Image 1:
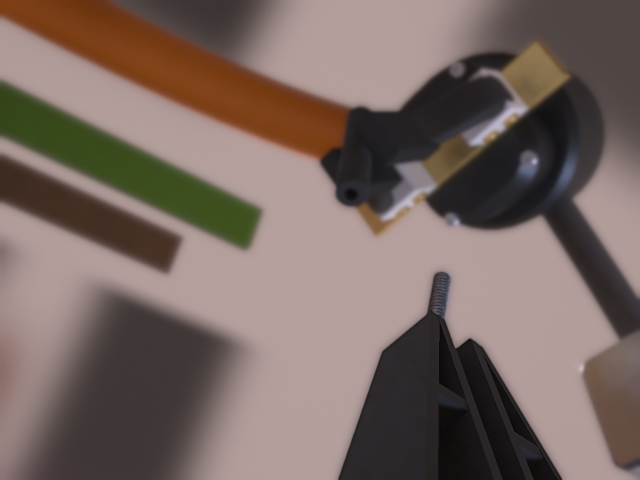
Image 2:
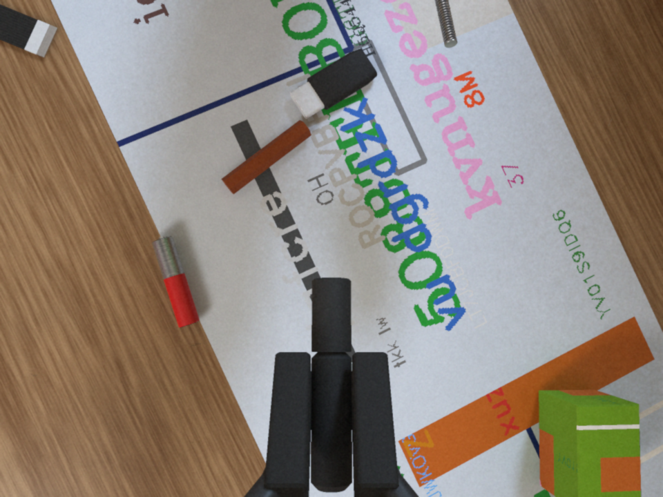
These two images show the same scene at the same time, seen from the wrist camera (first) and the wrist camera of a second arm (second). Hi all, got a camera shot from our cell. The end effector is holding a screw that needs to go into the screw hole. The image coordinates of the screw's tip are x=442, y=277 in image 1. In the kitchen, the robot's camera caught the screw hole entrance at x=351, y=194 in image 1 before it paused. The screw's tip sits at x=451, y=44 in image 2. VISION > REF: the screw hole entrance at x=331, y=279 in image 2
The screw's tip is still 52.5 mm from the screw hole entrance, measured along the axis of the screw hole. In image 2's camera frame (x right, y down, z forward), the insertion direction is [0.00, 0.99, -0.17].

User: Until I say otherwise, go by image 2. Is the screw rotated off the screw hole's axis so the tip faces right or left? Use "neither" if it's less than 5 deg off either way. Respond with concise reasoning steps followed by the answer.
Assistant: Tip at x=451, y=44
10 mm back along its center line: x=442, y=5
If it were straight, that would be at x=449, y=3
The difference has a component of 6.6 px left
At about 4.51 px/mm, that's 6.6 / 4.51 = 1.5 mm
Its tail end leans asin(1.5 / 10) = 9° that way, so its tip points right
Answer: right
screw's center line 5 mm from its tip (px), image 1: x=438, y=299
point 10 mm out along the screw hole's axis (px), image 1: x=347, y=218
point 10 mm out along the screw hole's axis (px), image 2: x=331, y=232
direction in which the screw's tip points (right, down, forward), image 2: [0.14, 0.96, -0.23]
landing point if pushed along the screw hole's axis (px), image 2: x=460, y=279
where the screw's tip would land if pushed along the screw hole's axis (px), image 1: x=433, y=122
